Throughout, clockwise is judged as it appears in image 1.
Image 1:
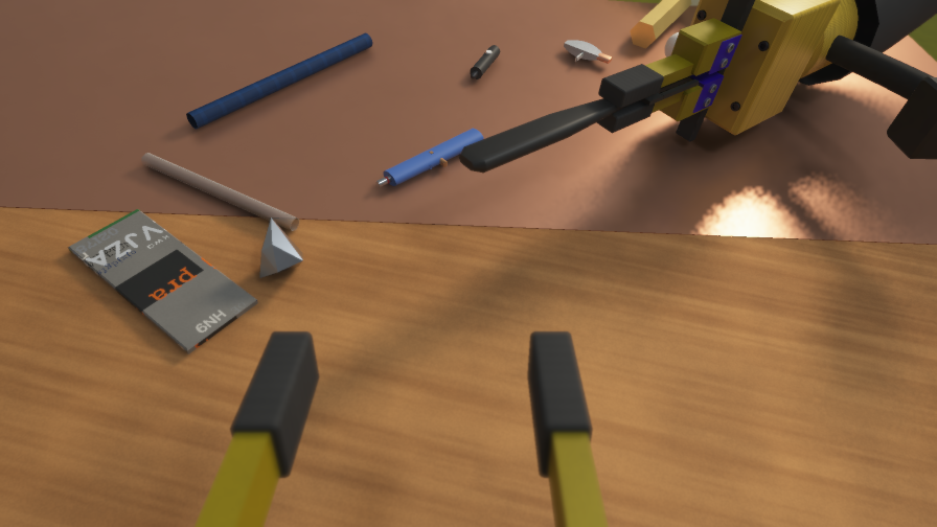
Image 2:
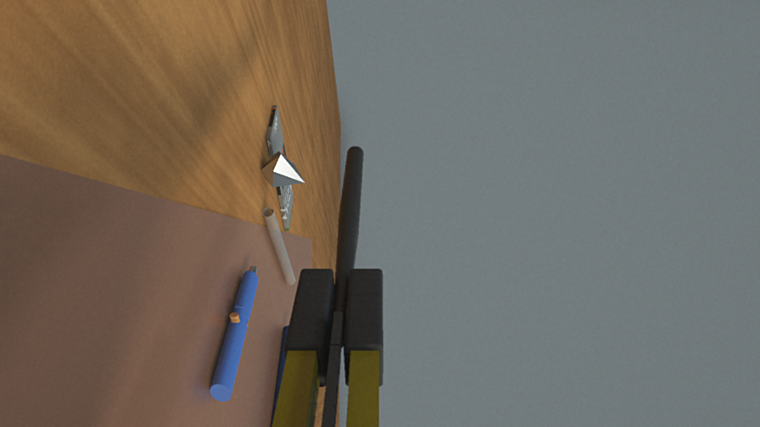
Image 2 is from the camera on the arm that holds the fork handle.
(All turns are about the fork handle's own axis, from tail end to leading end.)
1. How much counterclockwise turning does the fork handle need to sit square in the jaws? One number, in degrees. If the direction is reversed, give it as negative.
-4.0
